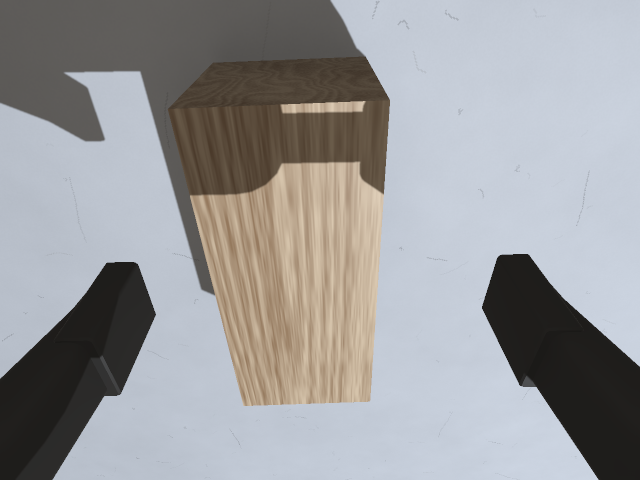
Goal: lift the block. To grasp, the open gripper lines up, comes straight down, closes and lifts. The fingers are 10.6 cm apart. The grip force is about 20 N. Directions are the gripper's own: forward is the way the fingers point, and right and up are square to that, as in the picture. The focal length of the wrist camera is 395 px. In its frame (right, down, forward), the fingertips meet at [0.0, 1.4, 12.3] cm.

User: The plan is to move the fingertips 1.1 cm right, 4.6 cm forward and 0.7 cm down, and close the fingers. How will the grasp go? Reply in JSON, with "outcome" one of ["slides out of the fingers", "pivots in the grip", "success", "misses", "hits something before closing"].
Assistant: {"outcome": "success"}

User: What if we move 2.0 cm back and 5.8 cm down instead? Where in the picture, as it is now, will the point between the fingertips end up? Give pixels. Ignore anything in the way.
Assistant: [321, 448]

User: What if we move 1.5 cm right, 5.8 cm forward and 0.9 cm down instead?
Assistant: [350, 213]

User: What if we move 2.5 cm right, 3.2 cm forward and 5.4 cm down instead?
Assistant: [374, 327]

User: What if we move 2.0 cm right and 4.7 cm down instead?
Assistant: [372, 378]

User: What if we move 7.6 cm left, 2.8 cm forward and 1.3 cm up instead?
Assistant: [100, 207]

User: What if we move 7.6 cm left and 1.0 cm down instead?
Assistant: [85, 314]

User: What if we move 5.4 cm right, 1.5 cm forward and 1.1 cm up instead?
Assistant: [481, 228]
